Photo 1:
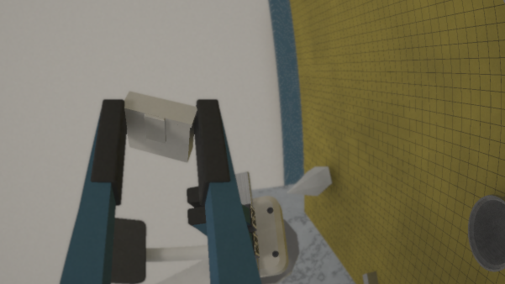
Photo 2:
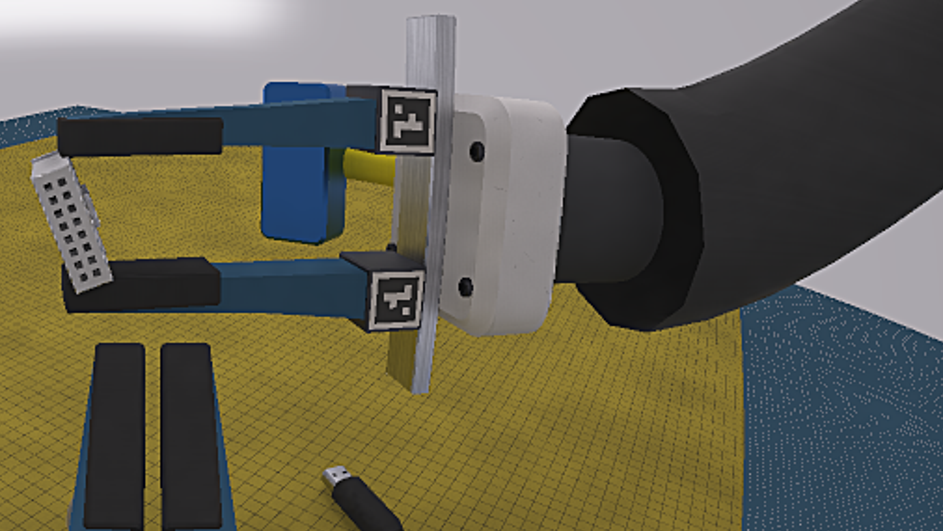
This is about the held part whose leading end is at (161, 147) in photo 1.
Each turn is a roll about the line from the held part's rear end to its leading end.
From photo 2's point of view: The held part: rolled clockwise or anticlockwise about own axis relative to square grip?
Anticlockwise
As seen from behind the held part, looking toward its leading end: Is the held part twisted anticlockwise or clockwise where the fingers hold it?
Clockwise
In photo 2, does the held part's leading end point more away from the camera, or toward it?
Toward
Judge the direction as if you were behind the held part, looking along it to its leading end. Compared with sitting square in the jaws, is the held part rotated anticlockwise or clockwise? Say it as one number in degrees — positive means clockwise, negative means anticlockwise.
19
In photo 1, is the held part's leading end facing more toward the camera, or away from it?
Away
